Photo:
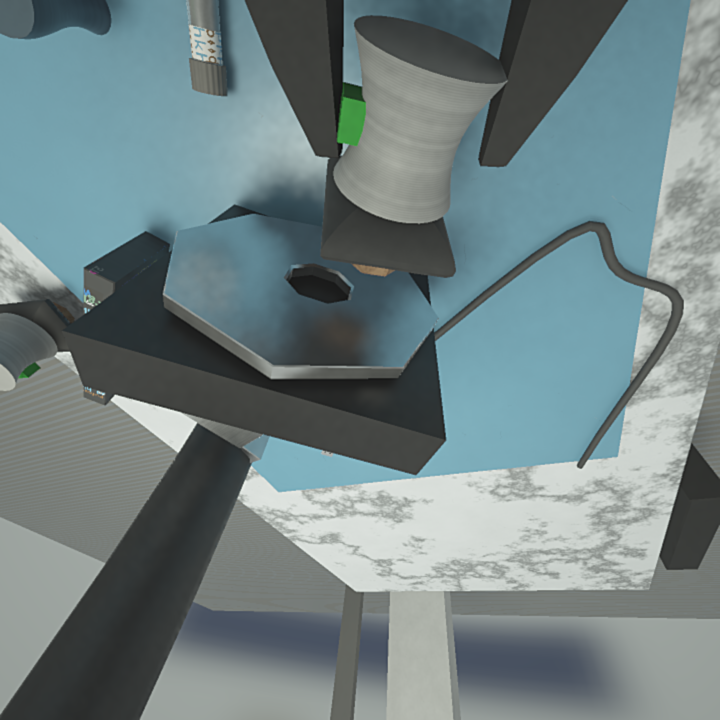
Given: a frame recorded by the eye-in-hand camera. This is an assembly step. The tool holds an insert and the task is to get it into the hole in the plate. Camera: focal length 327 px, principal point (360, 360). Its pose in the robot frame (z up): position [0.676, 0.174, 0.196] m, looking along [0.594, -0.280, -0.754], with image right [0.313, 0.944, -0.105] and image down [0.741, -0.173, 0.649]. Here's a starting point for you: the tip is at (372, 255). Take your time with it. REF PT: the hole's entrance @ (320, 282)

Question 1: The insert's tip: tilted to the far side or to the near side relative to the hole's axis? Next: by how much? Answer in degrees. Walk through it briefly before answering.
If it were straight, the insert would be seen about 67° from end-on
It's seen about 53° from end-on
Its back end leans 67 - 53 = 14° to the near side, so its tip points to the far side
=> 14 deg to the far side
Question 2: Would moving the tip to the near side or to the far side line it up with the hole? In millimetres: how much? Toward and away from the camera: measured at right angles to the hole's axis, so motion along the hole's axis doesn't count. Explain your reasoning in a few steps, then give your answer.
Tip at (372, 255), hole at (320, 282)
Gap along the axis ≈ 17.3 mm
Pushed straight in, it lands at (360, 291)
Its miss has a component of 4.0 px to the far side
Scale that way ≈ 1.14 px/mm
Offset = 4.0 / 1.14 = 3.5 mm
=> 3.5 mm to the near side
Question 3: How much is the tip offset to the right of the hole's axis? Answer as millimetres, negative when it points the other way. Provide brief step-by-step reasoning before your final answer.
Tip at (372, 255), hole at (320, 282)
Gap along the axis ≈ 17.3 mm
Pushed straight in, it lands at (360, 291)
Its miss has a component of 40.7 px right
Scale that way ≈ 2.29 px/mm
Offset = 40.7 / 2.29 = 17.8 mm
=> 17.8
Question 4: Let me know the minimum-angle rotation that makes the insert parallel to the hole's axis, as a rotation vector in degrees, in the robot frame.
[-8, -12, -3]
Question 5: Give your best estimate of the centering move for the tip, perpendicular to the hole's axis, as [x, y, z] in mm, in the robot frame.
[-10.3, -14.4, 3.5]
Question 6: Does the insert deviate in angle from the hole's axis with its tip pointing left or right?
right
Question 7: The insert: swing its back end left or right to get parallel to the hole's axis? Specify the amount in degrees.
3 deg right
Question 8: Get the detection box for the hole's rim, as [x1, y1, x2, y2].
[287, 264, 351, 301]
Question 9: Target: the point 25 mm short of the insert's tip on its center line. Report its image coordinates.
(389, 198)
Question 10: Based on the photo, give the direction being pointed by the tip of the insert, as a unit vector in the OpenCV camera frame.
[-0.20, 0.54, 0.82]
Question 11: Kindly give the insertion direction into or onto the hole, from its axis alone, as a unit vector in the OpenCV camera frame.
[-0.30, 0.70, 0.65]
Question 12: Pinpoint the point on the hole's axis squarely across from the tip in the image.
(329, 244)
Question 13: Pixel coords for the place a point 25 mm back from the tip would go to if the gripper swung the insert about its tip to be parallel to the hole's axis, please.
(394, 193)
